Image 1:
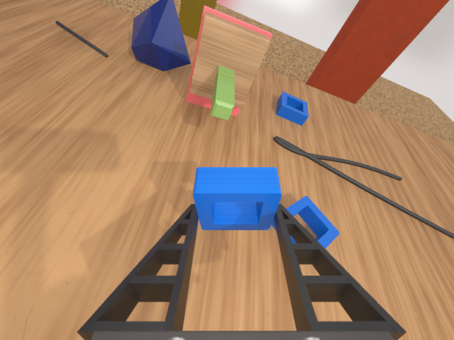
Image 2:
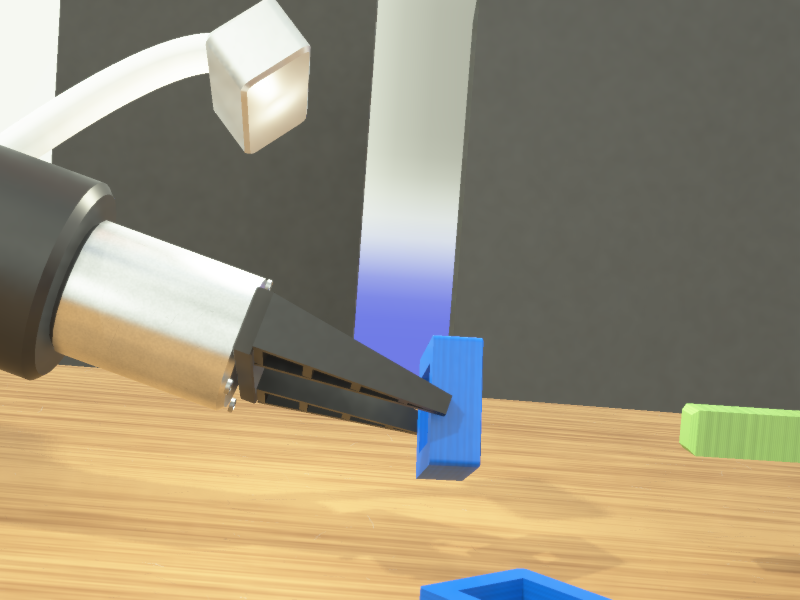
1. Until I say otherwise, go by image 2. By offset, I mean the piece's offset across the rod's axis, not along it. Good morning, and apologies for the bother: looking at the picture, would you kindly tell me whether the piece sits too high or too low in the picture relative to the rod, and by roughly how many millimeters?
Too high, by 1.1 mm

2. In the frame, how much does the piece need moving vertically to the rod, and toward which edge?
1.1 mm, toward the bottom edge

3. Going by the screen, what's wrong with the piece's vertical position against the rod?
It's high

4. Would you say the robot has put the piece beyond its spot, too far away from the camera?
No

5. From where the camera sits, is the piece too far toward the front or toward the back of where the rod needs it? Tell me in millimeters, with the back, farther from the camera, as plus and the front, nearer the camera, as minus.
-10.8 mm

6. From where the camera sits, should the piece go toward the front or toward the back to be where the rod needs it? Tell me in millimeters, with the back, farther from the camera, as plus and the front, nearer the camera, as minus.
+10.8 mm
